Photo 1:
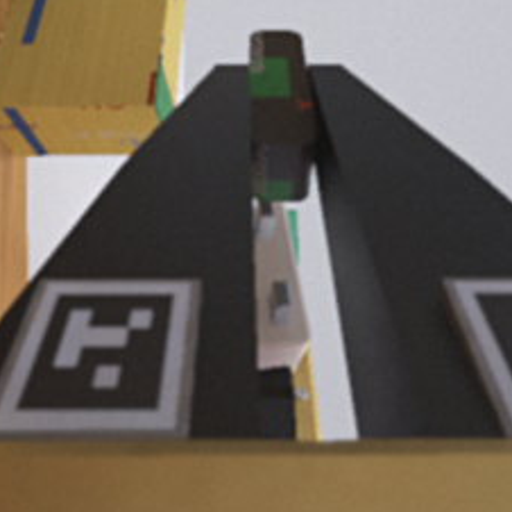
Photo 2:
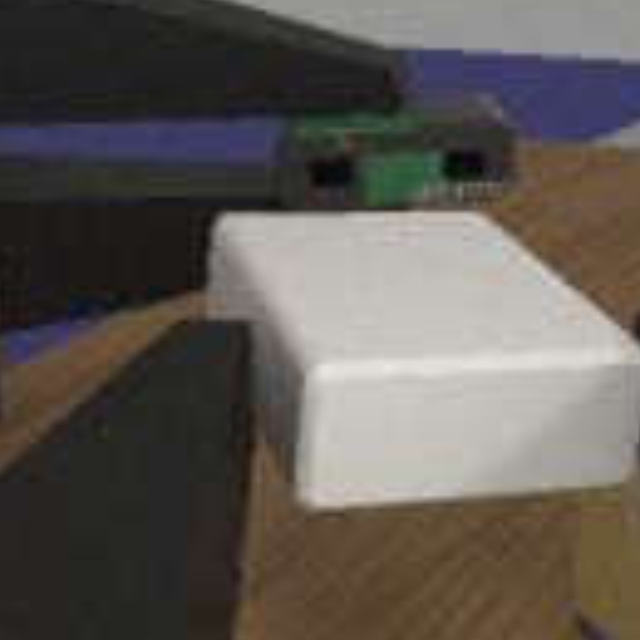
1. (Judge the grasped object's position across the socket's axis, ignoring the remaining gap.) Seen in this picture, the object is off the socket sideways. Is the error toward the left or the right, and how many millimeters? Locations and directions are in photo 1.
Toward the right, 1.1 mm
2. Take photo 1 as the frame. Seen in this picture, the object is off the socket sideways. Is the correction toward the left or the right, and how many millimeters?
Toward the left, 1.1 mm
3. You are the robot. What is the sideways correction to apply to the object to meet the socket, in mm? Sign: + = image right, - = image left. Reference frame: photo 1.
-1.1 mm
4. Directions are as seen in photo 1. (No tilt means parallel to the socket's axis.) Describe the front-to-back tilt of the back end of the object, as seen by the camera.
Leaning away from the camera
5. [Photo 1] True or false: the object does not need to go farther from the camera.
False
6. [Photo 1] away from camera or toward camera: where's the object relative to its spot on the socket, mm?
toward camera, 14.5 mm
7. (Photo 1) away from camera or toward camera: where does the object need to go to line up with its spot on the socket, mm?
away from camera, 14.5 mm
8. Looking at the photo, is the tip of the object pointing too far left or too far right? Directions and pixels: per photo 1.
It's pointing too far right.
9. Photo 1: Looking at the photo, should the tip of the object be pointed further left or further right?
It should be pointed further left.
